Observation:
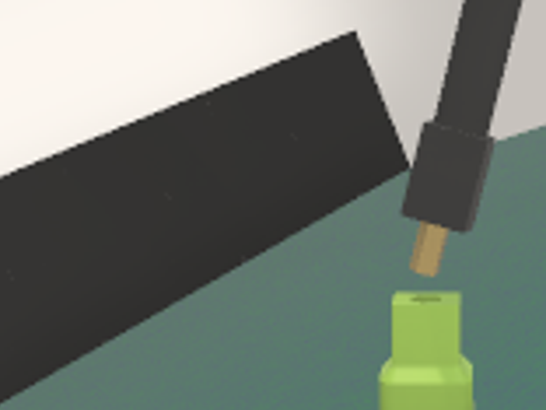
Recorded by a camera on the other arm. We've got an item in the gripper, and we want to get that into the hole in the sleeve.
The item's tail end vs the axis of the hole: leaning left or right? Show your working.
Leading end at (423, 271)
20 mm back along its center line: (467, 101)
If it were straight, that would be at (422, 95)
The difference has a component of 44.4 px right
At about 8.96 px/mm, that's 44.4 / 8.96 = 5.0 mm
Its tail end leans asin(5.0 / 20) = 14° that way, so its leading end points left
Answer: right
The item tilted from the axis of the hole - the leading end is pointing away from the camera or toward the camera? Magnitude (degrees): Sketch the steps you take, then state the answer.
If it were straight, the item would be seen about 80° from end-on
It's seen about 78° from end-on
Its tail end leans 80 - 78 = 2° toward the camera, so its leading end points away from the camera
Answer: away, 2 deg
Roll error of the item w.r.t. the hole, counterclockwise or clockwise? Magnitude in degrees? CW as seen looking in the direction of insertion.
Hard to tell from this view: somewhere between 18 deg clockwise and 36 deg counterclockwise. A closer look or another angle would help.
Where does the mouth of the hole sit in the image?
(426, 299)
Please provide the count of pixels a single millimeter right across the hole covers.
8.7
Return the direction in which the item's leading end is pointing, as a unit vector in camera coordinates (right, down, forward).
[-0.25, 0.95, 0.20]
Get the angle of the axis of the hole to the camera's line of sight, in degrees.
79 deg
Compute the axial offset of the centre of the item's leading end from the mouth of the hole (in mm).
3.3 mm
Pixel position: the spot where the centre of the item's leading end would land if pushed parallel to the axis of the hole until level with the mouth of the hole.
(424, 300)
